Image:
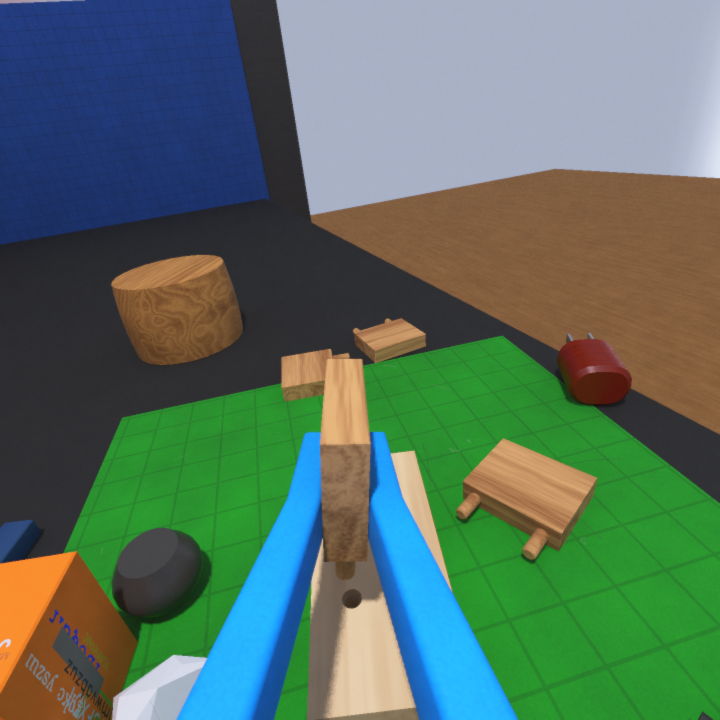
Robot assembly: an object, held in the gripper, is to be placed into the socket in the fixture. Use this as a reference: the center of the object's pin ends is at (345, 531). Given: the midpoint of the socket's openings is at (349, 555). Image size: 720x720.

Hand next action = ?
Swing the object's back end 7.6 deg left and 2.9 deg closer to the camera, pivoting on its leading end. Shift the object 2.9 mm farther from the camera. Then slide it straight in.

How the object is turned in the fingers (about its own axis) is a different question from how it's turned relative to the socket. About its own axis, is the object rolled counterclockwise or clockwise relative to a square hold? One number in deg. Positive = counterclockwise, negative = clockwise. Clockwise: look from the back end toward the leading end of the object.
0.0

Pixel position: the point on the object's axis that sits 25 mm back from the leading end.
(345, 468)

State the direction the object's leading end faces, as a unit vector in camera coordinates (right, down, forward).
[-0.01, 0.90, 0.43]

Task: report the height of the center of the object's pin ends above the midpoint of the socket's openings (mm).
16.1

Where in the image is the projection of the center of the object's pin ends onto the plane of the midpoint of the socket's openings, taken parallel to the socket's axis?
(351, 563)
